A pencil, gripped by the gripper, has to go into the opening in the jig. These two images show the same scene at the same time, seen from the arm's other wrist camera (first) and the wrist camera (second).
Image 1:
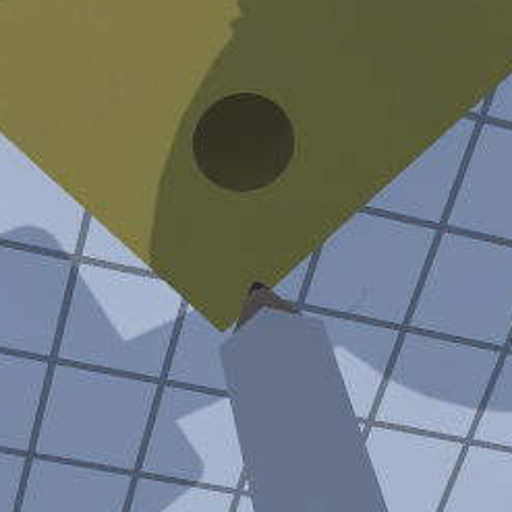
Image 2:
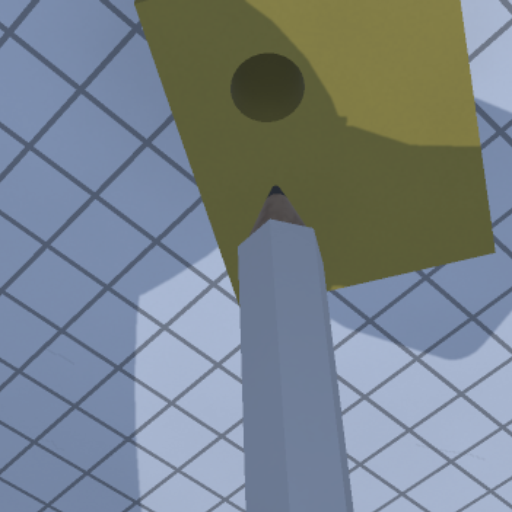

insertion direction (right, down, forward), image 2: [-0.02, -0.70, 0.72]
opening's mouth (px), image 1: (243, 143)
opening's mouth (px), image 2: (267, 88)
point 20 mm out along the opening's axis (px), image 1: (266, 216)
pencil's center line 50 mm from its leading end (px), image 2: (298, 476)
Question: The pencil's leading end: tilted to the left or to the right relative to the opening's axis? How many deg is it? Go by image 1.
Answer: 0°
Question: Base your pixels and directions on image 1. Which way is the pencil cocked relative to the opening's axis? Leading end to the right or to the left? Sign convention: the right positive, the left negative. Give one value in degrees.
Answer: 0
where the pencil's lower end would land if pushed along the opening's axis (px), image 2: (266, 70)
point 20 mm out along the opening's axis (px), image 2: (272, 158)
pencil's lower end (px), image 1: (256, 286)
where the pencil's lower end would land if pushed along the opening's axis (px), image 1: (221, 157)
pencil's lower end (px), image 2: (275, 189)
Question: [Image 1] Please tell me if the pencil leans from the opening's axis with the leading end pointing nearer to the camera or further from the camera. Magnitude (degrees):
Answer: 0°
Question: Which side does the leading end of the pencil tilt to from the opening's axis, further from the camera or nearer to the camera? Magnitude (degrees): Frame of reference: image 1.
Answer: 0°
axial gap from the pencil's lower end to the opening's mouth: 32.5 mm
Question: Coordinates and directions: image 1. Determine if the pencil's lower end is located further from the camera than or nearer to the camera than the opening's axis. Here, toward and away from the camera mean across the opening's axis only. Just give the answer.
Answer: further
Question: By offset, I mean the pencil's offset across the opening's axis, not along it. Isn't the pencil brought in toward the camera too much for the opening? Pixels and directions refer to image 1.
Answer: No
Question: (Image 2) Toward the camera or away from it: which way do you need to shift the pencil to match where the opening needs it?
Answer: Away
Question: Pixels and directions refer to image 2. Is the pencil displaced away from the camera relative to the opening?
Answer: No
